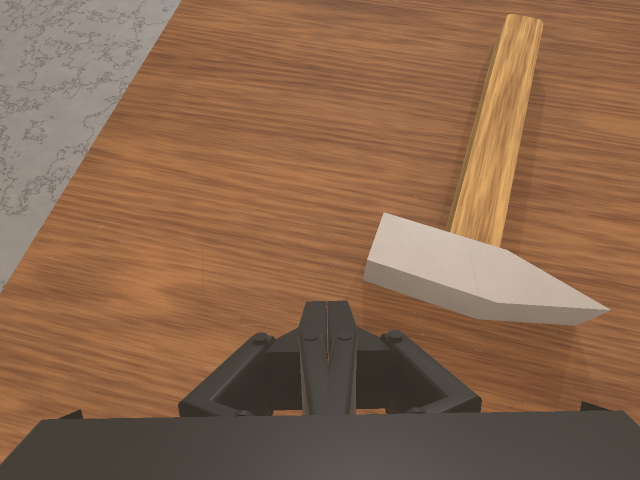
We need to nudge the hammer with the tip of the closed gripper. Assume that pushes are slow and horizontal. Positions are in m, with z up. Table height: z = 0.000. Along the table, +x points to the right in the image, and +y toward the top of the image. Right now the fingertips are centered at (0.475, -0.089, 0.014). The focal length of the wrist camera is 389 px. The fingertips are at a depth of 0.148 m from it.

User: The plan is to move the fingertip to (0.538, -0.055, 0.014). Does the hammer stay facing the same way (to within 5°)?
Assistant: No.
